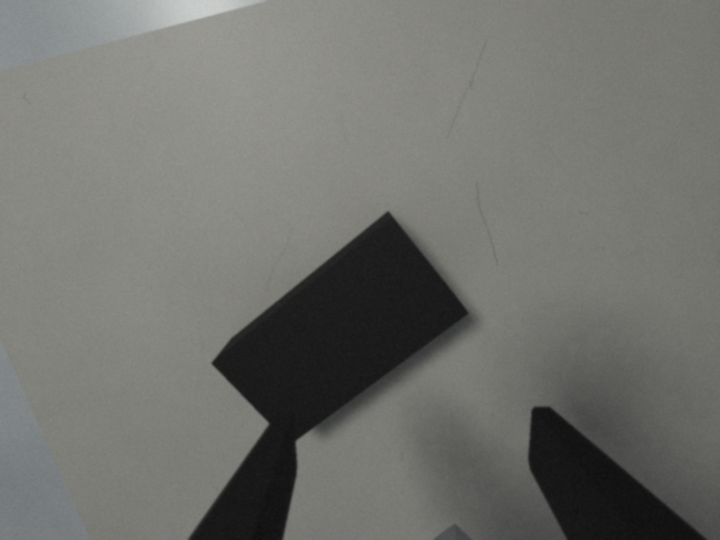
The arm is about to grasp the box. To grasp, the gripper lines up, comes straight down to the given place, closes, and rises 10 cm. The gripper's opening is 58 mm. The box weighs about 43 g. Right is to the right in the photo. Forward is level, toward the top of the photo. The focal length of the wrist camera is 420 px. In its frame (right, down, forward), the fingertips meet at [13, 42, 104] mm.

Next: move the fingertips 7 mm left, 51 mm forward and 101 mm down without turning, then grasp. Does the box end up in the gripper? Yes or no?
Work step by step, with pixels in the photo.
Open fingertips: [312, 203] and [440, 199]
Their height above the table: 13 mm
Way in: clear.
The fingers overlap it by 17 mm from their tips.
They only catch its edge, so the first finger pushes it aside.
Answer: No

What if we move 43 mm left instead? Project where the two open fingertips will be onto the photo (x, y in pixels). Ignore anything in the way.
[125, 438] and [356, 433]

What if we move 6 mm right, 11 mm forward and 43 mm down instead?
[331, 333] and [500, 329]
